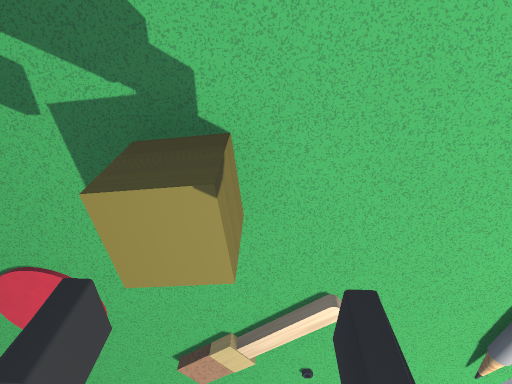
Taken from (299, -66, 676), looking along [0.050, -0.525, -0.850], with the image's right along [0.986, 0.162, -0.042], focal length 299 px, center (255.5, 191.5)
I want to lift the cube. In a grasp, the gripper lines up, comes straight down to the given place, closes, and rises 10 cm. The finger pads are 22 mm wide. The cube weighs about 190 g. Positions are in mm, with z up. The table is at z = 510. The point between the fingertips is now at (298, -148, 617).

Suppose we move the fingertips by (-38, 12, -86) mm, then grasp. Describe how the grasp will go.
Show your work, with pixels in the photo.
Open fingertips: (106, 144) and (243, 148)
Their height above the table: 21 mm
Way in: clear.
The fingers overlap it by 39 mm from their tips.
Width at the pads: 59 mm
Once gripped, the pads press on it head-on.
Weight: about 190 g
Center of mass: (180, 207), 29 mm horizontally from the middle of where it's gripped
The pads can hold that.
Answer: It's held firmly, and lifts cleanly.
